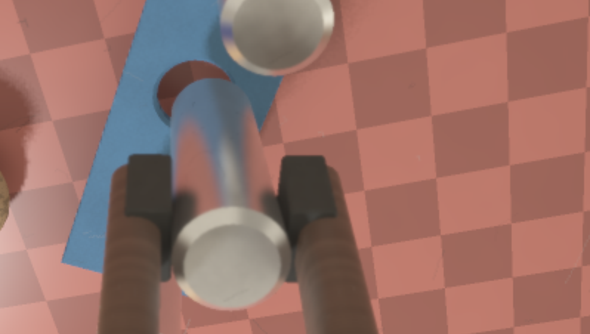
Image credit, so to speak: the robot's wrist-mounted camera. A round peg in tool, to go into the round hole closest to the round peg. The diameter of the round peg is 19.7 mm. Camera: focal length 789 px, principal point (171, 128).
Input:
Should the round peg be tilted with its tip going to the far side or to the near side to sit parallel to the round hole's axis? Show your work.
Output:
If it were straight, the round peg would be seen about 27° from end-on
It's seen about 21° from end-on
Its back end leans 27 - 21 = 6° to the near side, so its tip points to the far side
Answer: Near side
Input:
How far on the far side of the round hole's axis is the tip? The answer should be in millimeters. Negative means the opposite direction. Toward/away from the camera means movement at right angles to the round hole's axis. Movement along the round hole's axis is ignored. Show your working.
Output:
Tip at (211, 113), round hole at (195, 97)
Gap along the axis ≈ 11.5 mm
Pushed straight in, it lands at (210, 93)
Its miss has a component of 3.5 px to the near side
Scale that way ≈ 3.51 px/mm
Offset = 3.5 / 3.51 = 1.0 mm
Answer: -1.0
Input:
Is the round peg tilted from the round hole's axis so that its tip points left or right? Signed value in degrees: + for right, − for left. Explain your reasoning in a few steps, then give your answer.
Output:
Tip at (211, 113)
50 mm back along its center line: (224, 210)
If it were straight, that would be at (219, 235)
The difference has a component of 6.4 px right
At about 5.38 px/mm, that's 6.4 / 5.38 = 1.2 mm
Its back end leans asin(1.2 / 50) = 1° that way, so its tip points left
Answer: -1
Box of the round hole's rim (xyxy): [156, 61, 234, 131]
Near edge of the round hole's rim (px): (193, 61)
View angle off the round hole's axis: 26°
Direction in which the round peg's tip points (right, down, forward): [0.00, -0.37, 0.93]
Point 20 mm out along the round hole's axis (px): (196, 134)
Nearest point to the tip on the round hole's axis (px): (196, 118)
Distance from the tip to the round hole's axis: 3.9 mm
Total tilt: 6°
